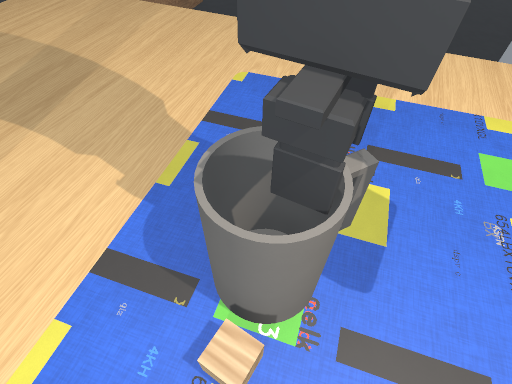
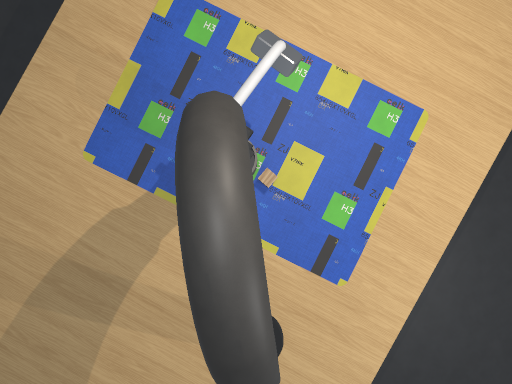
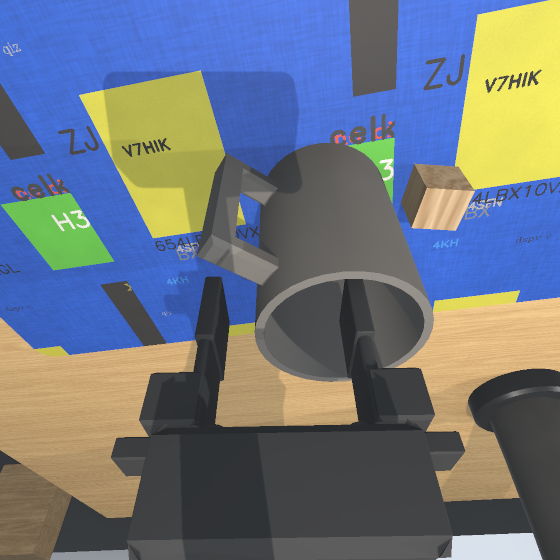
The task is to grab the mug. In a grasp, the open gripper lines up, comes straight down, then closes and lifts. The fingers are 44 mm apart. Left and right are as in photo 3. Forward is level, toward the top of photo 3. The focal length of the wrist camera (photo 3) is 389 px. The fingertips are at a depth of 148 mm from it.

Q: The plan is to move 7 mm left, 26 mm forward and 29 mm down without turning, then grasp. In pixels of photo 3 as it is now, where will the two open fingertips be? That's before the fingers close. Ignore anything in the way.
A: [208, 199] and [322, 197]

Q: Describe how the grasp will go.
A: A finger hits the mug on the way in.

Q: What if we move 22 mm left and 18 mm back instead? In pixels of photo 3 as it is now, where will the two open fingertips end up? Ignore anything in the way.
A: [176, 330] and [283, 327]

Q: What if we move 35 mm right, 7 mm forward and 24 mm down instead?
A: [315, 245] and [422, 243]
